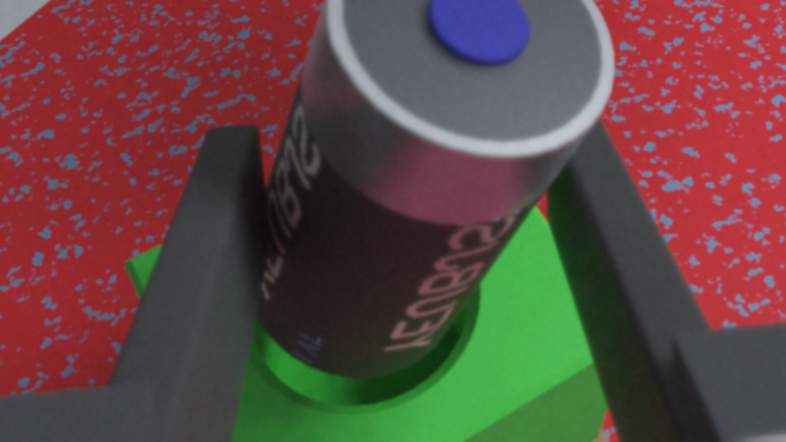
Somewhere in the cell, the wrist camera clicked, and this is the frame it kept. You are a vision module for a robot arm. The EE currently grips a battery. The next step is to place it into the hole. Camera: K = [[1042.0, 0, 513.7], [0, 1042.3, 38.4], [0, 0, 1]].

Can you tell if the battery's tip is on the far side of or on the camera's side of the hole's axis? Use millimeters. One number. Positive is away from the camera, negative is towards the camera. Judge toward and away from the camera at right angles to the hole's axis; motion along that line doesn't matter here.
-1.9

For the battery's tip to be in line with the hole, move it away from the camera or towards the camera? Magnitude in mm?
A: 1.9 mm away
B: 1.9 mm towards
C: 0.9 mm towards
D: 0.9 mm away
A

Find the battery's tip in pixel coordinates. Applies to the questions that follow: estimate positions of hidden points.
(355, 272)

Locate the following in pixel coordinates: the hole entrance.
(359, 292)

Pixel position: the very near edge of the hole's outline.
(376, 398)

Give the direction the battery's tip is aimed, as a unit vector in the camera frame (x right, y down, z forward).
[-0.33, 0.60, 0.73]

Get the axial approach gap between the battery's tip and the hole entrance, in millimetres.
11.2 mm

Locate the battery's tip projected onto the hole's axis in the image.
(354, 260)

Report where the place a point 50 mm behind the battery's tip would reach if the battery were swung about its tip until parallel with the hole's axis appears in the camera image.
(323, 73)

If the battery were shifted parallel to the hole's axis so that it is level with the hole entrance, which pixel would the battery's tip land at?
(360, 304)

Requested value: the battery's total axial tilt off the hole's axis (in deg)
17 deg
